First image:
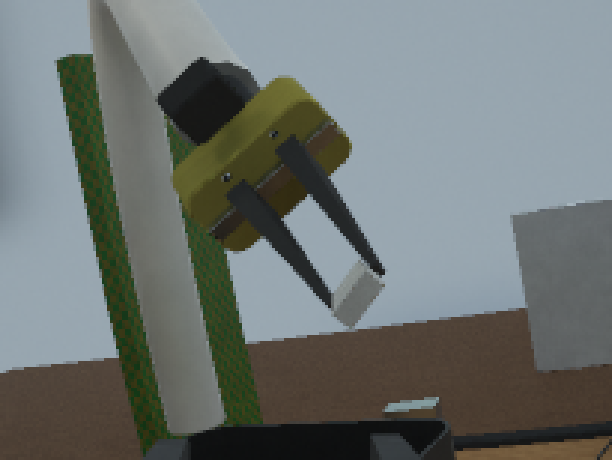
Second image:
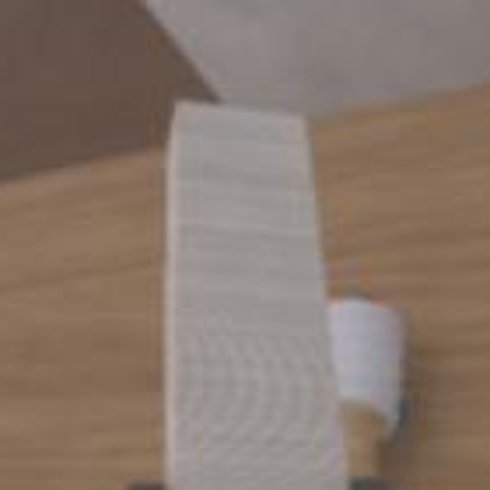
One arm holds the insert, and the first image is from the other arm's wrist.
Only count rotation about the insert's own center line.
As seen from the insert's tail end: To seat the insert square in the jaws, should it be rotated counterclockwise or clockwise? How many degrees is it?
Counterclockwise, 12°
